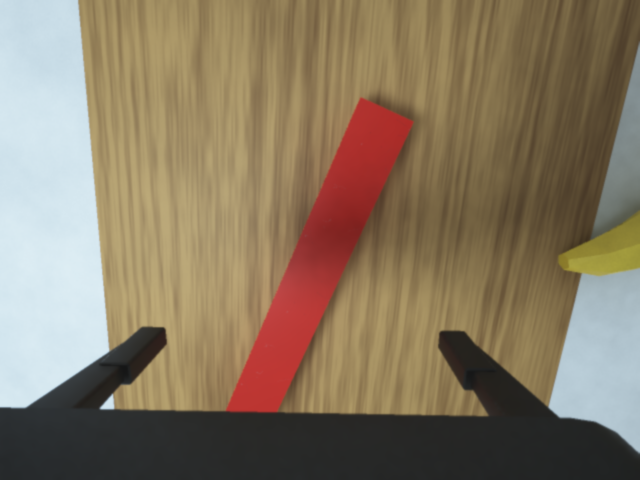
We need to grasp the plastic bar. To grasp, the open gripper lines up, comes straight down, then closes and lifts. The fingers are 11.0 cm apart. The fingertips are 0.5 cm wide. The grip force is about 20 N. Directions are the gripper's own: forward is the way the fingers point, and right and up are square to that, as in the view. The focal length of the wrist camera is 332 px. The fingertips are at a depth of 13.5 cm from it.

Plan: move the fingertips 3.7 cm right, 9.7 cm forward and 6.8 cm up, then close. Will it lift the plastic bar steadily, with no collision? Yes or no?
No

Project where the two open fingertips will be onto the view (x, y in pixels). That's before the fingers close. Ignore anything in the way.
[284, 164] and [456, 165]

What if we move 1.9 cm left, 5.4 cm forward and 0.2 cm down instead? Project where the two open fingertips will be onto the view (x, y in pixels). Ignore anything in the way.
[178, 291] and [372, 293]

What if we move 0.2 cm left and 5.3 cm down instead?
[175, 444] and [424, 449]
